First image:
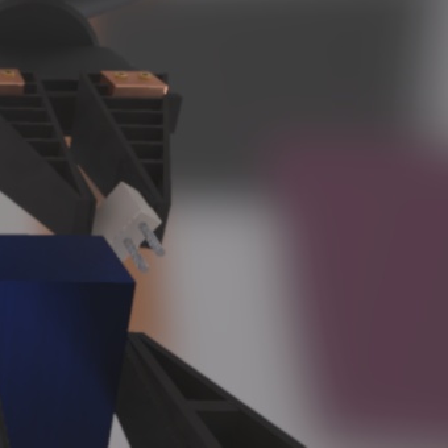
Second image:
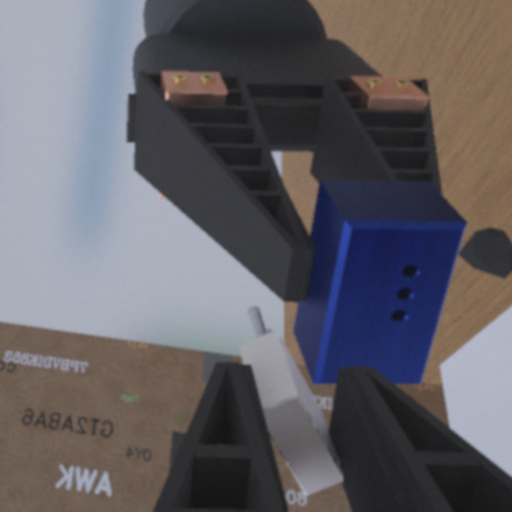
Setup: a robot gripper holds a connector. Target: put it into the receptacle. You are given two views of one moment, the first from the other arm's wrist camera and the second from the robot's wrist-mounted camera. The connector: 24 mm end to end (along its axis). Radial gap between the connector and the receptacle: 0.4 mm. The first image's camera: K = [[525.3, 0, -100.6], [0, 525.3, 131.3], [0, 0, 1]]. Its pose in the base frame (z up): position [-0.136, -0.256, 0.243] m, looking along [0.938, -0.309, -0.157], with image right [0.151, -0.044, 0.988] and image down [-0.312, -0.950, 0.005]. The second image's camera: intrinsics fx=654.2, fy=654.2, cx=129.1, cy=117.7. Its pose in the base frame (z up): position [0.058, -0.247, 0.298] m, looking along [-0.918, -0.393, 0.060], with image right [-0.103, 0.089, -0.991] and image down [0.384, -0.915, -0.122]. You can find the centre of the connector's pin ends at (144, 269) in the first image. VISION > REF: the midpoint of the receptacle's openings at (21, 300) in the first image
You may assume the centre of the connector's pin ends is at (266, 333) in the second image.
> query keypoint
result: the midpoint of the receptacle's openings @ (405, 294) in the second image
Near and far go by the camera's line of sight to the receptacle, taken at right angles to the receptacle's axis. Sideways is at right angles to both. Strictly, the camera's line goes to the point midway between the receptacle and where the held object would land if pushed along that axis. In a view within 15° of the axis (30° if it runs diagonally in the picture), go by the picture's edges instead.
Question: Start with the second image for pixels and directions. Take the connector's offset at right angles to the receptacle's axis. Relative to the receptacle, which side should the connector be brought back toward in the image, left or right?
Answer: Right

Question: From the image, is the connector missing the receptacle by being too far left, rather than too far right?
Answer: Yes

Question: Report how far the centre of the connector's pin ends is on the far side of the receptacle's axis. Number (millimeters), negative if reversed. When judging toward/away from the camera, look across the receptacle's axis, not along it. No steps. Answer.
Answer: -14

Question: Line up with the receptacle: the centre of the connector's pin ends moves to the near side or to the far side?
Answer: Far side

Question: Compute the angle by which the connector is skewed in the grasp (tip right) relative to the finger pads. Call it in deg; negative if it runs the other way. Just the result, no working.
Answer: 0.0

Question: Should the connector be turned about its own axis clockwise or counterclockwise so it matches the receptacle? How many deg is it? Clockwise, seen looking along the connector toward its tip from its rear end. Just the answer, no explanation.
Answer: 31.0° clockwise

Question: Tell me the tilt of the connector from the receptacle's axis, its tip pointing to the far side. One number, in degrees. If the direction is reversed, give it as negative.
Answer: 5.4

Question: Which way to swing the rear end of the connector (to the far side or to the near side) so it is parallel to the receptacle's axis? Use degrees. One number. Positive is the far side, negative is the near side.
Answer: 5.4

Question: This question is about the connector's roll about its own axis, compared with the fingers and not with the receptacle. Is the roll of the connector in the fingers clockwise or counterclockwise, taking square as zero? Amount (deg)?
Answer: 31.0° counterclockwise
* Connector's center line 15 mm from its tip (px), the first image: (120, 230)
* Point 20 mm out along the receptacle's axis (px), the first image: (3, 247)
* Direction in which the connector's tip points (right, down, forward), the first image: [-0.06, 0.39, -0.92]
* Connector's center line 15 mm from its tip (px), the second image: (286, 398)
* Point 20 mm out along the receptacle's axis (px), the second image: (458, 376)
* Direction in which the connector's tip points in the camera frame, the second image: [0.00, -0.31, 0.95]
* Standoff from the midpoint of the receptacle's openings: 11 mm
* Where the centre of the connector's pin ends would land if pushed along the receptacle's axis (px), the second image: (253, 291)
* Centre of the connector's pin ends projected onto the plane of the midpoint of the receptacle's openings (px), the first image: (168, 301)
